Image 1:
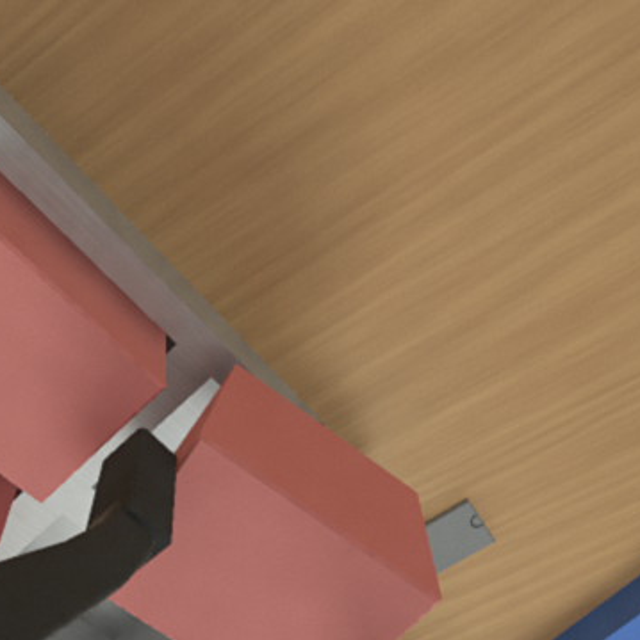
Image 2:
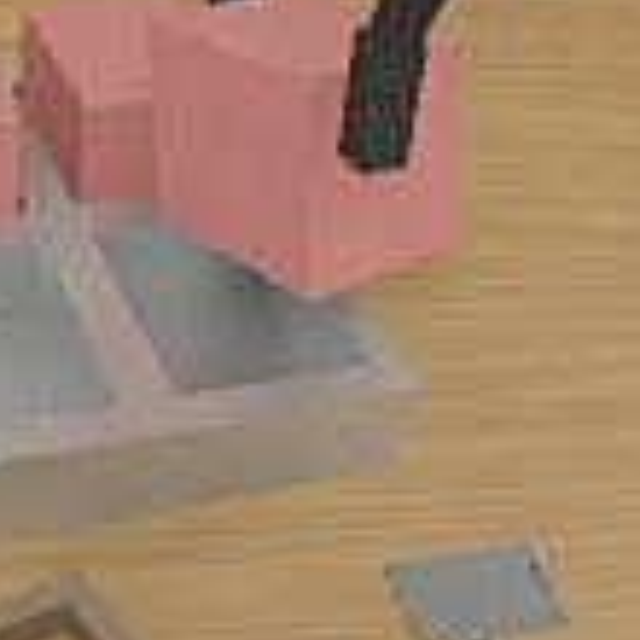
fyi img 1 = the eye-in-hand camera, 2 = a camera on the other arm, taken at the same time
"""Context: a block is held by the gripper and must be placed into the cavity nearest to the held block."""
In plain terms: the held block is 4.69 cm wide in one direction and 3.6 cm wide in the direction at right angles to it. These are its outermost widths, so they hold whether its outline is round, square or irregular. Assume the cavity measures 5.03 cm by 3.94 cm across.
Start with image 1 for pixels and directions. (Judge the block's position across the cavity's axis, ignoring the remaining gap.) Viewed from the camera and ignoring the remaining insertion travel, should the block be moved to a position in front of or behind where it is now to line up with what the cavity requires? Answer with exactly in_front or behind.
behind
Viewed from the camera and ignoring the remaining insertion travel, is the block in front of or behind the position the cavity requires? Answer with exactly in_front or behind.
in_front
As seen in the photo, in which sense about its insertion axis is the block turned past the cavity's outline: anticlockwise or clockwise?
anticlockwise
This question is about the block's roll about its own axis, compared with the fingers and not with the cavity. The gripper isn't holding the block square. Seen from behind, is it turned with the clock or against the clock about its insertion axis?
It's turned against the clock.
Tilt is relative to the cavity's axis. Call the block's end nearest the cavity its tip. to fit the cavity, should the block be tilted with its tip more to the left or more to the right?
left
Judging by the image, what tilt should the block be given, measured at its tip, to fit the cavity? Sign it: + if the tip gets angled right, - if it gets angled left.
-11°
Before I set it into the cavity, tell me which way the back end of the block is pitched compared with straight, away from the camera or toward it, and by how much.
Toward the camera by 10°
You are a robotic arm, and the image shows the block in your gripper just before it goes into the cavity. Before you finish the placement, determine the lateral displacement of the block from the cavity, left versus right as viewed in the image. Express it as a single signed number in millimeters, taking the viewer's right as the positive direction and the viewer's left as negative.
+12.8 mm
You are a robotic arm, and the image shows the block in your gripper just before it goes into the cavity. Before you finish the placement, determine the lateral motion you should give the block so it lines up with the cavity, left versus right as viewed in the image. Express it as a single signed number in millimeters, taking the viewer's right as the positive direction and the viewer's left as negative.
-12.8 mm
